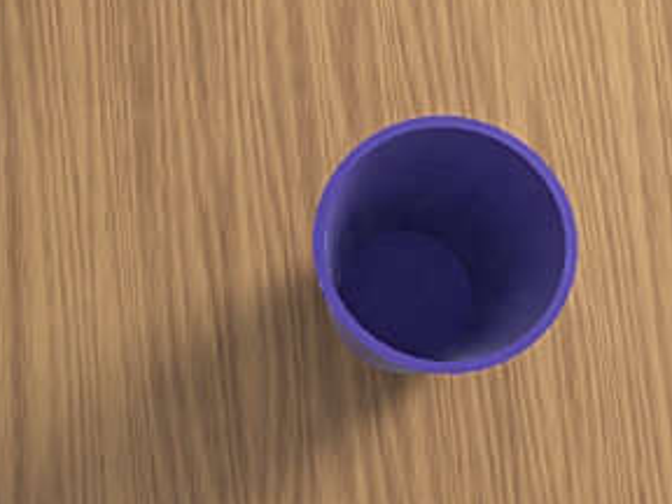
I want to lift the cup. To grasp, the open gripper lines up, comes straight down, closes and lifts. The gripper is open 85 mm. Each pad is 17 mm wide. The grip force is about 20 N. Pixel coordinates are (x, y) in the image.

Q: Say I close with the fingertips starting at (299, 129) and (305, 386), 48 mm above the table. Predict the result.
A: It slips out as the fingers close.
